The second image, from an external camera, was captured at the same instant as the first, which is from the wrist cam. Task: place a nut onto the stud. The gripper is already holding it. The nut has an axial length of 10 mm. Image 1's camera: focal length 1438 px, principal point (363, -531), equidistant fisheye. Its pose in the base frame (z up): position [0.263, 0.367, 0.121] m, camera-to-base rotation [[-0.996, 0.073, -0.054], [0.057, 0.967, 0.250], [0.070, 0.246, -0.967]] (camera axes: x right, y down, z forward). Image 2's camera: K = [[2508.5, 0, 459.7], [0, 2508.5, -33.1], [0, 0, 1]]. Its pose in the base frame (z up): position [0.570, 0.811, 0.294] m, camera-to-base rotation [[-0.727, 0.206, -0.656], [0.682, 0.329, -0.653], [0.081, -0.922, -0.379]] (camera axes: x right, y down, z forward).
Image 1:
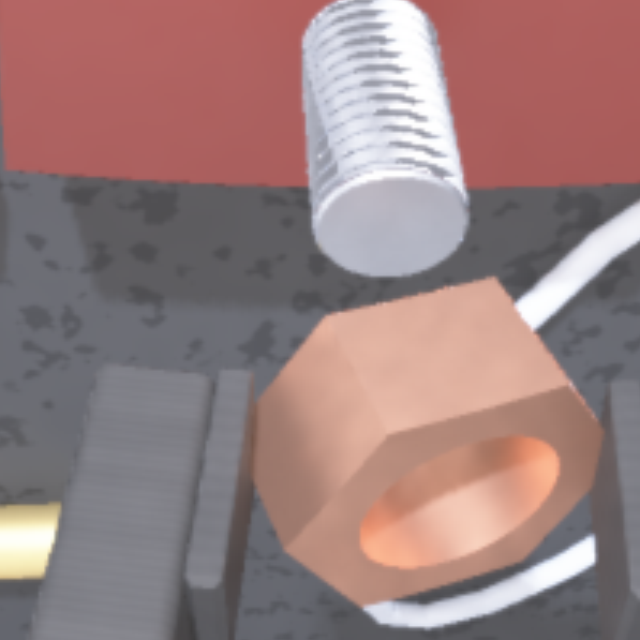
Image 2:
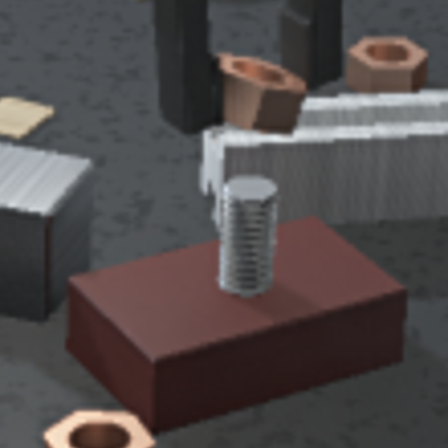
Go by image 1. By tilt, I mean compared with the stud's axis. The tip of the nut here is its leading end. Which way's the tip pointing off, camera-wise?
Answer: Toward the camera.
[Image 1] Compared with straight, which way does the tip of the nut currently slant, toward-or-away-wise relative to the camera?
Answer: Toward the camera
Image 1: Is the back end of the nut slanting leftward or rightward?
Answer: It slants rightward.
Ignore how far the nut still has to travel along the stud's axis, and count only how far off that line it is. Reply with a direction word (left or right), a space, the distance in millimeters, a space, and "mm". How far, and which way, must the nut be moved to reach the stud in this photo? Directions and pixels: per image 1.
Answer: right 1 mm
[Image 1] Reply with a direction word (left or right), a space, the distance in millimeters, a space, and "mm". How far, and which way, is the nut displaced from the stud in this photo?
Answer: left 1 mm
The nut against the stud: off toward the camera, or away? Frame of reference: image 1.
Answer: toward the camera
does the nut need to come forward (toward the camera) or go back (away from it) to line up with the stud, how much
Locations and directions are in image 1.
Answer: back, 1 mm
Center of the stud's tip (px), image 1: (392, 228)
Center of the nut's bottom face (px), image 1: (396, 391)
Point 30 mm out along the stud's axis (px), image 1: (436, 559)
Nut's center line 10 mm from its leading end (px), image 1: (459, 502)
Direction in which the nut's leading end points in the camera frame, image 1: [-0.36, -0.23, 0.90]
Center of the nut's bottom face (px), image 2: (247, 117)
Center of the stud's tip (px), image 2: (250, 187)
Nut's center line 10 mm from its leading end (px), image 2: (261, 73)
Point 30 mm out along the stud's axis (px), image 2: (257, 60)
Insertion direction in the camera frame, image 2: [-0.08, 0.92, 0.38]
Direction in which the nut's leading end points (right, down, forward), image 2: [-0.31, 0.93, 0.18]
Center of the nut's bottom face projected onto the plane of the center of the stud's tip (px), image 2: (244, 187)
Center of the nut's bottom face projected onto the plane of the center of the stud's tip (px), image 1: (375, 221)
